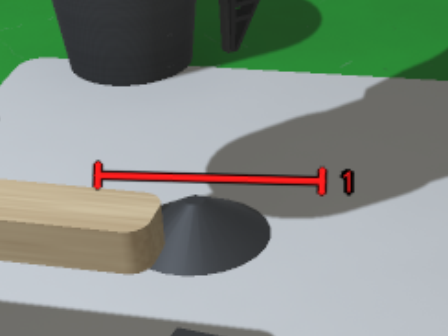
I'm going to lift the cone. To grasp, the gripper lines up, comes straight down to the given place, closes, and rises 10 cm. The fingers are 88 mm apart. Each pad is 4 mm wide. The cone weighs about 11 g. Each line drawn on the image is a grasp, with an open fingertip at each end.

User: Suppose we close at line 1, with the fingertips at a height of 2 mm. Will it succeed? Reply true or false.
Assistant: false
